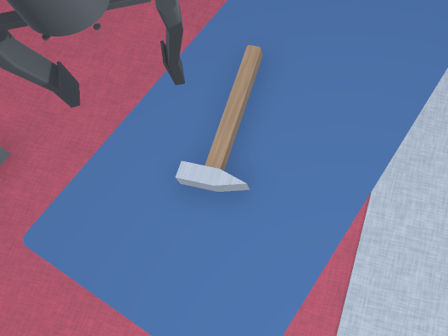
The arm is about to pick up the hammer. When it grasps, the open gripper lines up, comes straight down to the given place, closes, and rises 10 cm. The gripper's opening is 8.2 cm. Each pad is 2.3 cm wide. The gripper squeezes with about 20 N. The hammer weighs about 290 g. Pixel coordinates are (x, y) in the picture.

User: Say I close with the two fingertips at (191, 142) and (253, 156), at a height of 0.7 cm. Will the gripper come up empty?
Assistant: No
